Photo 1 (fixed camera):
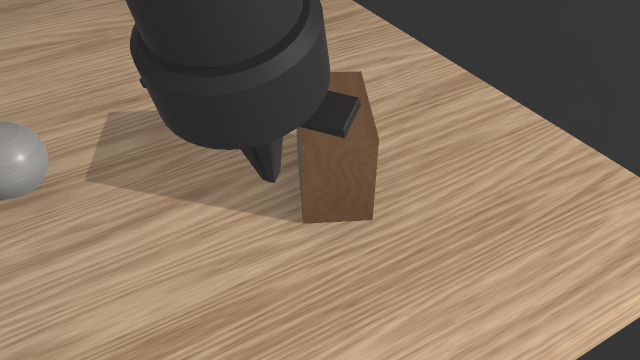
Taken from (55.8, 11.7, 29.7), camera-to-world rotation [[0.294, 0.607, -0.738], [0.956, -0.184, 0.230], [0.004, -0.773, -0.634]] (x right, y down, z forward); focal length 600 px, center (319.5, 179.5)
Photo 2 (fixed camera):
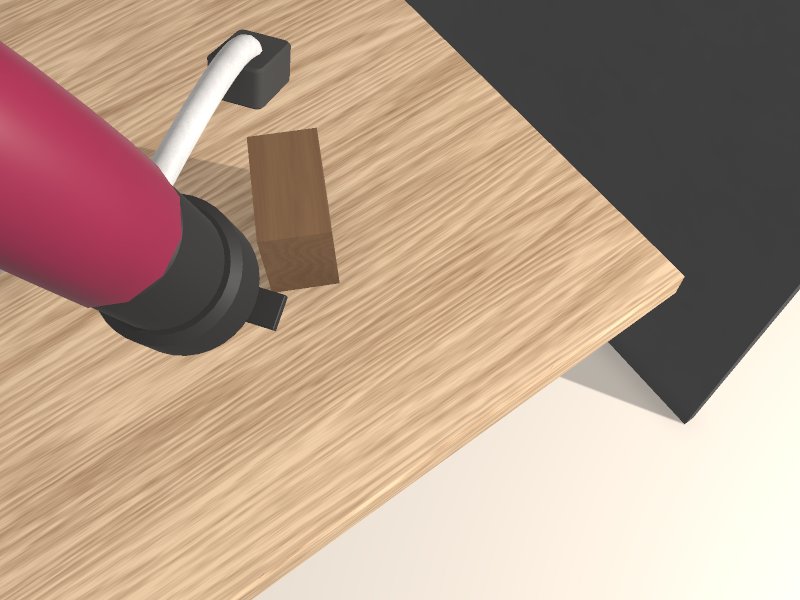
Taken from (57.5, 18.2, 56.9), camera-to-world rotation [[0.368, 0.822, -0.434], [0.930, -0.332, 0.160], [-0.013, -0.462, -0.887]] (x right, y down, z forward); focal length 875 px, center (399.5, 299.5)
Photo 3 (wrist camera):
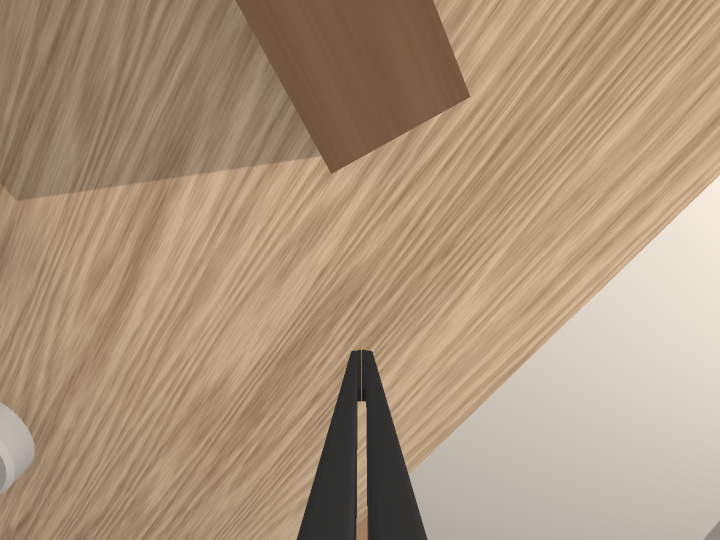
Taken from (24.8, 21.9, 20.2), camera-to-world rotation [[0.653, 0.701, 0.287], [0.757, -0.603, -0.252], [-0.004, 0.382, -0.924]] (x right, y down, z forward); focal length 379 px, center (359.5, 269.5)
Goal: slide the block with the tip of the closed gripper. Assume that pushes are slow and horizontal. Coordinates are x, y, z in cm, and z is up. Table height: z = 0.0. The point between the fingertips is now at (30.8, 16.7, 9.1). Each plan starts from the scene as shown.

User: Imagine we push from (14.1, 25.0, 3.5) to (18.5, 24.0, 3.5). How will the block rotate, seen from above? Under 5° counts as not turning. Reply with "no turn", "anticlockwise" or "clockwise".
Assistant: no turn

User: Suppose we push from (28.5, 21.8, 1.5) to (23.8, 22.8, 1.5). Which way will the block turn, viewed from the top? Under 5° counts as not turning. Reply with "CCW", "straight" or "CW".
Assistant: straight

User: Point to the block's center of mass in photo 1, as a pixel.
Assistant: (332, 145)
